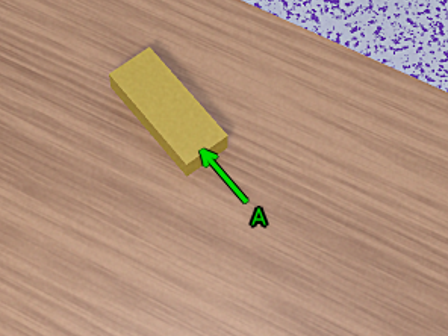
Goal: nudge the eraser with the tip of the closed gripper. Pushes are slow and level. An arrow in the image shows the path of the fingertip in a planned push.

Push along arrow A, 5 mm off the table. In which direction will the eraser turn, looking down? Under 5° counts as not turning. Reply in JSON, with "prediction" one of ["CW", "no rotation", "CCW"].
{"prediction": "no rotation"}
